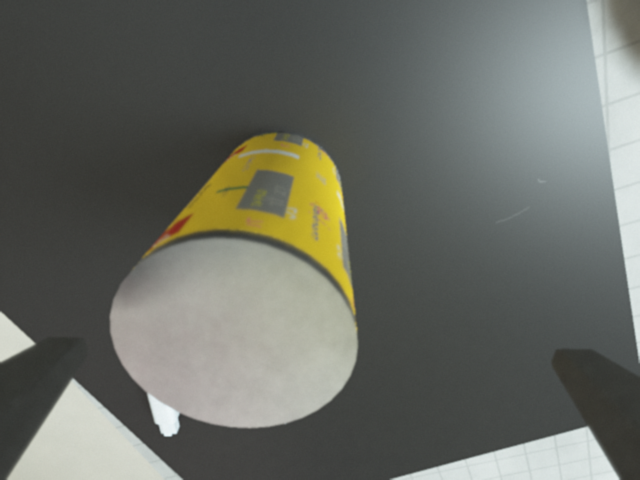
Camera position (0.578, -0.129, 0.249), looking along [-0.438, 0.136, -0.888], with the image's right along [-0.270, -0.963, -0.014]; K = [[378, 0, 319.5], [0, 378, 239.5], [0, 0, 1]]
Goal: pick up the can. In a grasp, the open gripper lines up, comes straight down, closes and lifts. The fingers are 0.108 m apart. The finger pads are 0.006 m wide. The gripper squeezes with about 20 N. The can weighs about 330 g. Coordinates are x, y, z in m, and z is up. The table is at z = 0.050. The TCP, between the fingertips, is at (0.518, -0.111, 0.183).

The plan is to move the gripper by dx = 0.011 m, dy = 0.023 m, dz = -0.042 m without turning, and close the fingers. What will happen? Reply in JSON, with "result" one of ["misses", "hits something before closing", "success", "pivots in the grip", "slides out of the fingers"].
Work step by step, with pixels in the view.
Open fingertips: (79, 243) and (410, 250)
Their height above the table: 0.091 m
Way in: clear.
The fingers overlap it by 0.031 m from their tips.
Width at the pads: 0.062 m
Once gripped, the pads press on it about 15° from head-on.
Weight: about 330 g
Center of mass: (266, 242), 0.014 m horizontally from the middle of where it's gripped
The pads can hold that.
Answer: {"result": "success"}
